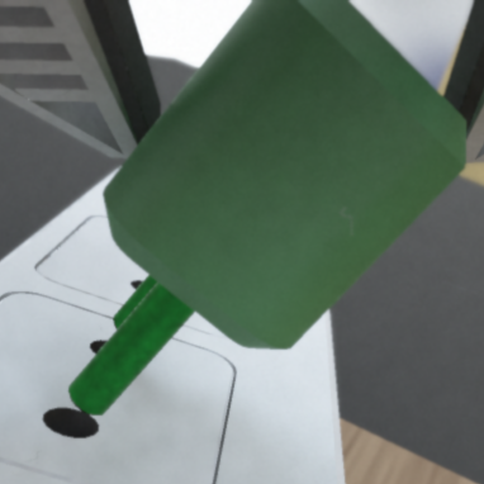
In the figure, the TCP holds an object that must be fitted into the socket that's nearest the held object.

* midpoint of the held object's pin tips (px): (107, 363)
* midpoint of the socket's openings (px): (93, 383)
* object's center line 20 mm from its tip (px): (222, 229)
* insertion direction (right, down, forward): [-0.35, 0.85, 0.39]
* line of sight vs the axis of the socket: 62°
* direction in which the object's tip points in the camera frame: [-0.67, 0.67, 0.32]
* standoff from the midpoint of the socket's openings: 3 mm
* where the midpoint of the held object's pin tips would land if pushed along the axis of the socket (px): (99, 390)
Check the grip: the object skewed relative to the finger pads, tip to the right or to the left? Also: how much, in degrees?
41° left
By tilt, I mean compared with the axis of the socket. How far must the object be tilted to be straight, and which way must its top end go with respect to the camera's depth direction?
4 degrees, top end away from the camera
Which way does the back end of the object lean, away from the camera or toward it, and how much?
Toward the camera, 4 degrees.
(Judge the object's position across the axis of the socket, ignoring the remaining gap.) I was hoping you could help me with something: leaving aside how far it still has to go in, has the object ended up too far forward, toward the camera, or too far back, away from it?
forward
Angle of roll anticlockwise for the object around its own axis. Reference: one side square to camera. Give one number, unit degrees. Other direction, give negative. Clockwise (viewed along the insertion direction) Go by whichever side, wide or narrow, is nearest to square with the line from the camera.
+5
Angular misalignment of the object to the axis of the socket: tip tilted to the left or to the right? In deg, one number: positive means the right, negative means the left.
-21
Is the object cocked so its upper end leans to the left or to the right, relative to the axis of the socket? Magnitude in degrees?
21° right
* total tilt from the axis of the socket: 22°
